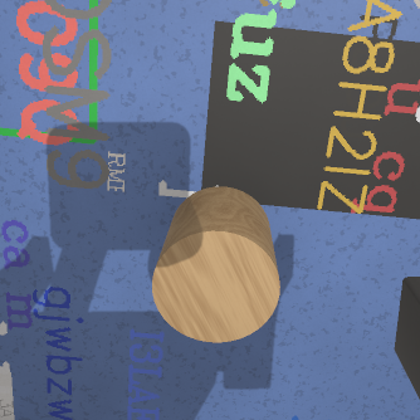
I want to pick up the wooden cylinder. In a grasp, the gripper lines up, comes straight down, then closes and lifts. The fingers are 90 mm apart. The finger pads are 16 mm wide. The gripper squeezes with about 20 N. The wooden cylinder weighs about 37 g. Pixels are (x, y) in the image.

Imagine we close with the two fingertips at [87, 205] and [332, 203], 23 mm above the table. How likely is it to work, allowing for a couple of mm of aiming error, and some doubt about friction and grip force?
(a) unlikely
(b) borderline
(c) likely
b
